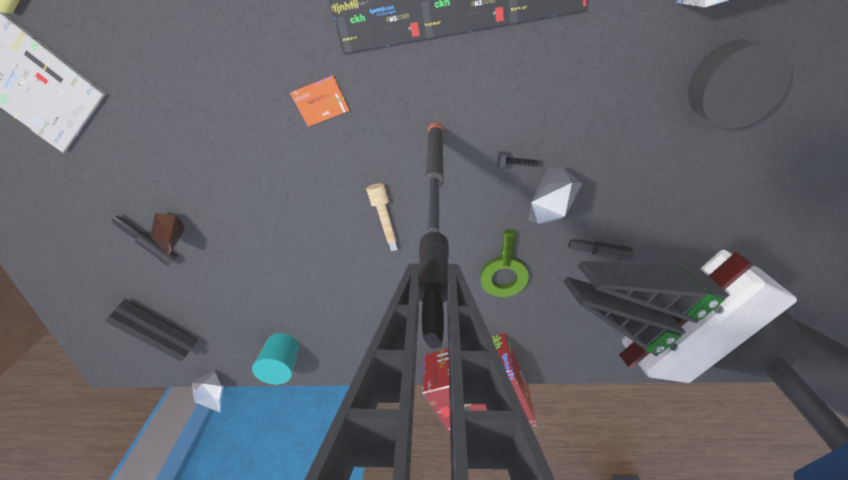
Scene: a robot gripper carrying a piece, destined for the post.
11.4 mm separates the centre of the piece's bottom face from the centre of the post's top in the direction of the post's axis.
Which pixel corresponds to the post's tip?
(433, 233)
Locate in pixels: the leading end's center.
(434, 243)
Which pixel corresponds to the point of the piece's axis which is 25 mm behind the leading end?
(433, 283)
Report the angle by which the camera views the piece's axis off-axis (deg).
34
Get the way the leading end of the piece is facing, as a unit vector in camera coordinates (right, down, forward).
[0.01, -0.55, 0.83]
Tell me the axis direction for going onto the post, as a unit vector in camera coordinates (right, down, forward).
[0.01, -0.55, 0.84]
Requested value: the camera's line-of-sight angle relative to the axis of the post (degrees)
32
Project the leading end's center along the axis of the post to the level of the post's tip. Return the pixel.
(434, 228)
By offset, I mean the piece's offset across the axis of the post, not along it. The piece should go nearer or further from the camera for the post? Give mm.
Further, 2.3 mm.
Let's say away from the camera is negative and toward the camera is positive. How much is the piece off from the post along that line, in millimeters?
+2.3 mm
